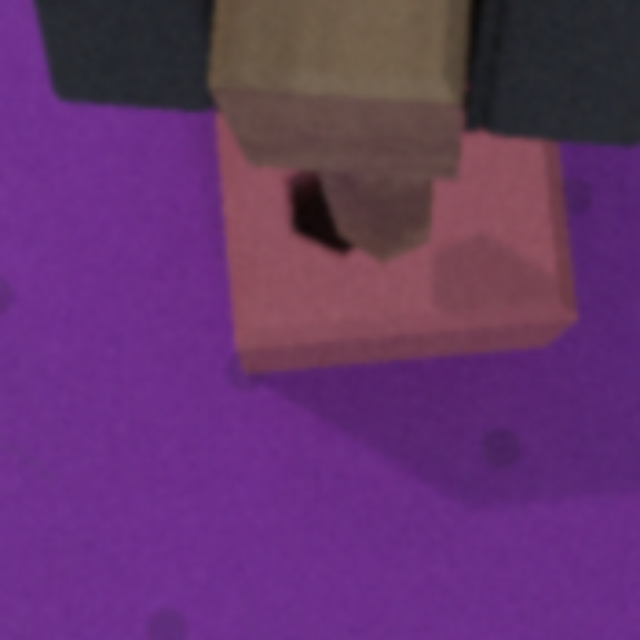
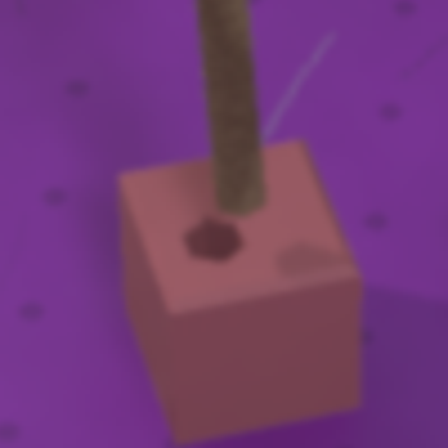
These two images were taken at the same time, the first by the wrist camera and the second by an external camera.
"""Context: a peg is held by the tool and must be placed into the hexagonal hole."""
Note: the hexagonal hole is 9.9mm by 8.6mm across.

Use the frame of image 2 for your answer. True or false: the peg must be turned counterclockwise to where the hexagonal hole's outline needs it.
True
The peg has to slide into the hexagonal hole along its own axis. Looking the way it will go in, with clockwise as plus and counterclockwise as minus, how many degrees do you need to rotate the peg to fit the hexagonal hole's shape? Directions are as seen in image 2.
-9.9°
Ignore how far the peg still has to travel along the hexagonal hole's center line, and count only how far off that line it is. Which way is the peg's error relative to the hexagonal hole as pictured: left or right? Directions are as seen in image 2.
Right
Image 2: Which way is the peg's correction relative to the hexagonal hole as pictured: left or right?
Left
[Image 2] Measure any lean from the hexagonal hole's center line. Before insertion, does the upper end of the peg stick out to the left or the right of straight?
left
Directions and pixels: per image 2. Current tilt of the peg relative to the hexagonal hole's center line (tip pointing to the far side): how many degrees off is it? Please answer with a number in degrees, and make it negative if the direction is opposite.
0.6
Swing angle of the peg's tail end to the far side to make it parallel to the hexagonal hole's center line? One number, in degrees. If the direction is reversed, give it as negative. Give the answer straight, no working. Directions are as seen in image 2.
0.6
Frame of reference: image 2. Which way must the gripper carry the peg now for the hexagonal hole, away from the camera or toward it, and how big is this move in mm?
Away from the camera, 2 mm.
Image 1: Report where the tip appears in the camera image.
x=386, y=212
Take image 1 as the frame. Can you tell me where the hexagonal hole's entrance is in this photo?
x=338, y=199
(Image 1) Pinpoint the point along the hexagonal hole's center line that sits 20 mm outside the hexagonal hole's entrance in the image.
x=341, y=164
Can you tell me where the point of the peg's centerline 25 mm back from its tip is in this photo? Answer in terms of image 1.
x=378, y=167
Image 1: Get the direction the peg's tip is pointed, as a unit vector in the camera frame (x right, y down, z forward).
[0.07, 0.17, 0.98]
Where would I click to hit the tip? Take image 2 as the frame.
x=240, y=198
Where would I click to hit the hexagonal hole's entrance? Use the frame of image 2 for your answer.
x=214, y=239
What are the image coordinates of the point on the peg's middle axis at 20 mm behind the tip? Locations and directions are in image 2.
x=231, y=102
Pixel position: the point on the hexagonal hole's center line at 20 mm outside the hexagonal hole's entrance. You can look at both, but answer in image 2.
x=211, y=145
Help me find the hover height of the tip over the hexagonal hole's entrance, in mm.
11
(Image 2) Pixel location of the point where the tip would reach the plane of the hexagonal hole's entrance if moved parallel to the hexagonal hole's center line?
x=241, y=247
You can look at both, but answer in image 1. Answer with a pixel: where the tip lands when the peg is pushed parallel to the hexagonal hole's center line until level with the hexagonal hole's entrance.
x=382, y=229
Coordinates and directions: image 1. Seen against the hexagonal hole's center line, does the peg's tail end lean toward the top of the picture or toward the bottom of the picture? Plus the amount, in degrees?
0.1 deg down
